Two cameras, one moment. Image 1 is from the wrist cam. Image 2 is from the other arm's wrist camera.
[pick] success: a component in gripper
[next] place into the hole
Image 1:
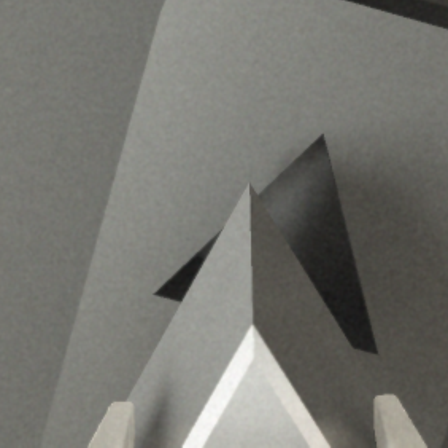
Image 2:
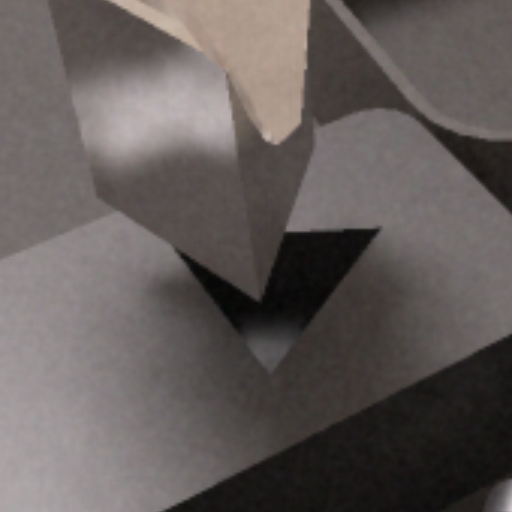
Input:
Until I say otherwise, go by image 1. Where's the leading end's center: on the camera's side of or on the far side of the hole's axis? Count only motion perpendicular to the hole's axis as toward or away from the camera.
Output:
far side
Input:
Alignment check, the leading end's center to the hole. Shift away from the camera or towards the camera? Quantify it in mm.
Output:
3 mm towards
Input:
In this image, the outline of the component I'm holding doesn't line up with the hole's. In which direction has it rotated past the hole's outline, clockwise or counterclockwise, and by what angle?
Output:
Counterclockwise, 17°.
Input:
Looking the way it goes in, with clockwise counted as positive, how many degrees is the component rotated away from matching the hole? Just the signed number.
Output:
-17
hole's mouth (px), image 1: (285, 261)
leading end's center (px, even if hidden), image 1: (252, 322)
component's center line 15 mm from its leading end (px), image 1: (253, 380)
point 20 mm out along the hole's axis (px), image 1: (291, 325)
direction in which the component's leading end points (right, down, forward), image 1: [-0.02, -0.11, 0.99]
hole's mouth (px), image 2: (272, 277)
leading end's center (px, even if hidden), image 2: (225, 218)
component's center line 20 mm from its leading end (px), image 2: (207, 110)
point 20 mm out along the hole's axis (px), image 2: (259, 178)
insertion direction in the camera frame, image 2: [-0.01, 0.68, 0.74]
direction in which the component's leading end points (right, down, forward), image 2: [-0.01, 0.68, 0.74]
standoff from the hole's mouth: 12 mm
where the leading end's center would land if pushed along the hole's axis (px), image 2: (235, 275)
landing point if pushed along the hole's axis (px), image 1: (251, 284)
